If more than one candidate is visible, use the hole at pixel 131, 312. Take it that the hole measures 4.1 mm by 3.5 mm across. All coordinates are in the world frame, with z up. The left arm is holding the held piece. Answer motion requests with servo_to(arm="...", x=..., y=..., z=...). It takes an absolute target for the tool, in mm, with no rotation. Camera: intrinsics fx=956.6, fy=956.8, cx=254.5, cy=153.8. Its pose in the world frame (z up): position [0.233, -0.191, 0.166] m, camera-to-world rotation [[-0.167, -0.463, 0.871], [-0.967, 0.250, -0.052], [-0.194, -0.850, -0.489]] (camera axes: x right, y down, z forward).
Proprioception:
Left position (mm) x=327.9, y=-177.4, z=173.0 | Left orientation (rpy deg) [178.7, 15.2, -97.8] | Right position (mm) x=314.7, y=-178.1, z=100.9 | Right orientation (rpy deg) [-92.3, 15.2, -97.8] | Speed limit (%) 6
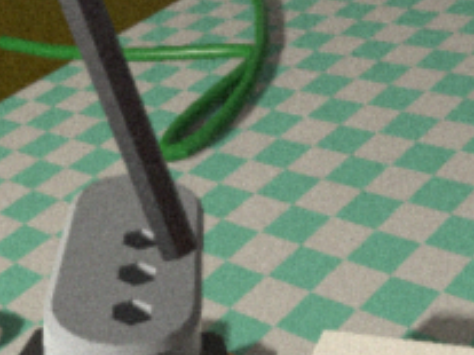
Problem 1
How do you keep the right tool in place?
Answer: servo_to(arm="right", x=314.7, y=-178.1, z=100.9)
